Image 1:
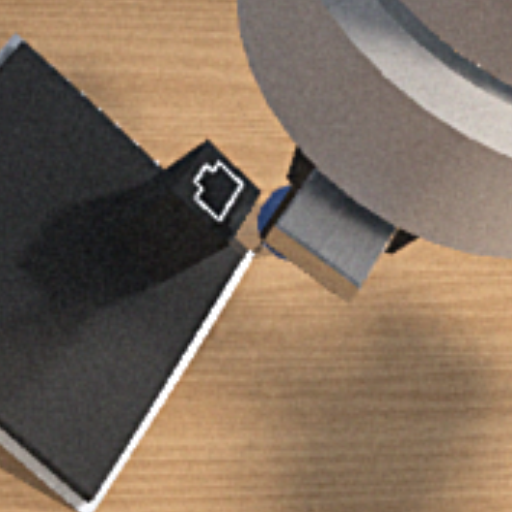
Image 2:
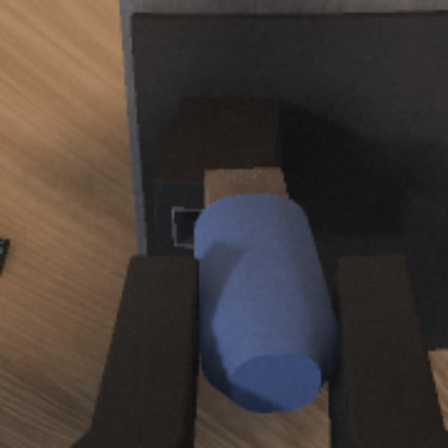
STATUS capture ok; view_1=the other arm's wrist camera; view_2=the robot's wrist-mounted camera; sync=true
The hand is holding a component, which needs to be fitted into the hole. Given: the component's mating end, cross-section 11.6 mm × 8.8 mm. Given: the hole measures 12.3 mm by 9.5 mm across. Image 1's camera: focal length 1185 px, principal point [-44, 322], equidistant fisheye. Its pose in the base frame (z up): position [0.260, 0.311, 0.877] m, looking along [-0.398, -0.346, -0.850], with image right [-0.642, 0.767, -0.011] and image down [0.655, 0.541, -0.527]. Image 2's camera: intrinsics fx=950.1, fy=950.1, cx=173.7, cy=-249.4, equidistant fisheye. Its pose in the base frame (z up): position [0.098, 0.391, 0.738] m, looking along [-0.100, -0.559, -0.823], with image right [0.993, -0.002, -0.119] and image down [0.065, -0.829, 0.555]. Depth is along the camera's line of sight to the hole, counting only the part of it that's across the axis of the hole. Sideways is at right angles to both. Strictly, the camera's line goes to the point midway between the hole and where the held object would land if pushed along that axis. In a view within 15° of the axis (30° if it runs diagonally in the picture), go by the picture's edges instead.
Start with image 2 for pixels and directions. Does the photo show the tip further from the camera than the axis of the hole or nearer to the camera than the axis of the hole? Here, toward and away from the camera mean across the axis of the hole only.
Nearer
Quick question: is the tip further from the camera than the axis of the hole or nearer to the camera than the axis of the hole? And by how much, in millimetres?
Nearer, 11.4 mm
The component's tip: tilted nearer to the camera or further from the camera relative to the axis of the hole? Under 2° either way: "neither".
Further
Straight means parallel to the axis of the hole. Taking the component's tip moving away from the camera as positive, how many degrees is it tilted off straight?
6°
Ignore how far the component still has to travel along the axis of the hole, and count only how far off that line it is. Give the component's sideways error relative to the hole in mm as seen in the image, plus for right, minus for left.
+3.4 mm
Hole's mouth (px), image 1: [219, 191]
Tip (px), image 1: [248, 233]
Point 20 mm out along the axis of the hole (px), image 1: [269, 159]
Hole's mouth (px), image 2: [212, 228]
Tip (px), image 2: [243, 186]
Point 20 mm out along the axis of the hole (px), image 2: [195, 303]
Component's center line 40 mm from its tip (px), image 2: [268, 337]
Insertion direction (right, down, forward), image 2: [0.16, -0.11, 0.98]
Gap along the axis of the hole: 3.1 mm
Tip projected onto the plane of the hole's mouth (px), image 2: [244, 176]
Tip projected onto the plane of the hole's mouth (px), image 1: [241, 237]
